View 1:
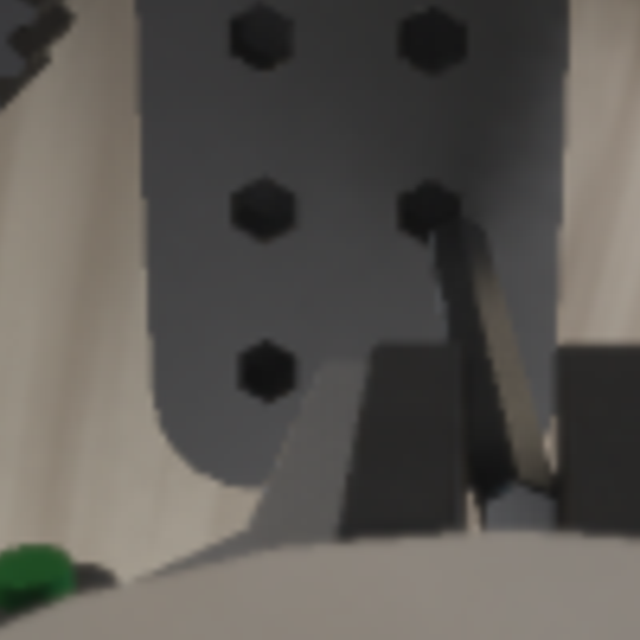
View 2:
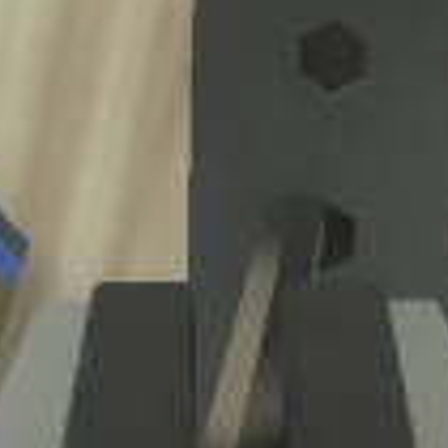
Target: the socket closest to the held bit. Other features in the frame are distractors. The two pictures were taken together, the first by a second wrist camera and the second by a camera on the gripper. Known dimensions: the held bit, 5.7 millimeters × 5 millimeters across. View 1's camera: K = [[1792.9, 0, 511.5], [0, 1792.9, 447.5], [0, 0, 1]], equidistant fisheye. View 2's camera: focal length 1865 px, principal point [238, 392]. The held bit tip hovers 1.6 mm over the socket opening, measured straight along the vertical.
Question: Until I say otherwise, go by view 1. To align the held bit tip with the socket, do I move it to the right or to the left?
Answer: left
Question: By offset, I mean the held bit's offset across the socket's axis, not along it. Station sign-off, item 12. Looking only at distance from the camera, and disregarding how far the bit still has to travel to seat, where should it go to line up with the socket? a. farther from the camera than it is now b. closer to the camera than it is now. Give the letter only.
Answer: b
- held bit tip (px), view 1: [456, 242]
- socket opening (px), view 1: [429, 213]
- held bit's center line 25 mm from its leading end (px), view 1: [480, 346]
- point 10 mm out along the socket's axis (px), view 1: [424, 249]
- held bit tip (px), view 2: [295, 219]
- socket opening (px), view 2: [323, 237]
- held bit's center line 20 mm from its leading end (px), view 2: [276, 304]
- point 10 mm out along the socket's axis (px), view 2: [328, 278]
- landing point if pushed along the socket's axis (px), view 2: [295, 213]
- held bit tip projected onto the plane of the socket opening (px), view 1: [457, 237]
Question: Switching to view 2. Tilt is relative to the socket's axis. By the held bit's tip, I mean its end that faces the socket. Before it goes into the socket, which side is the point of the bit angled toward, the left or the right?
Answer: It's angled toward the right.
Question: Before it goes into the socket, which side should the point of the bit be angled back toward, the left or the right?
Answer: It should be angled back toward the left.
